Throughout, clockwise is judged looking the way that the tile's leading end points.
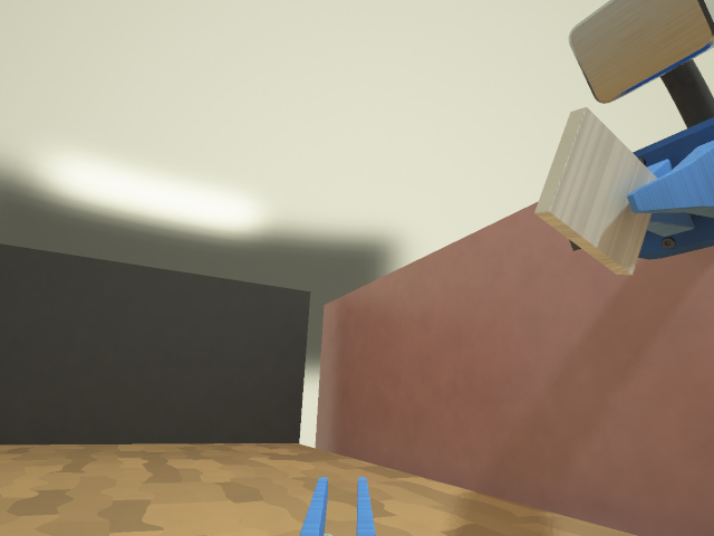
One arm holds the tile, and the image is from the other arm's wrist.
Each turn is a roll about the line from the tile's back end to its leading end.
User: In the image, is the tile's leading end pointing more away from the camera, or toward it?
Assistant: toward

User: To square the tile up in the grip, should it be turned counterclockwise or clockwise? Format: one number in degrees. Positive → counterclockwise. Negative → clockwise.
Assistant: -18
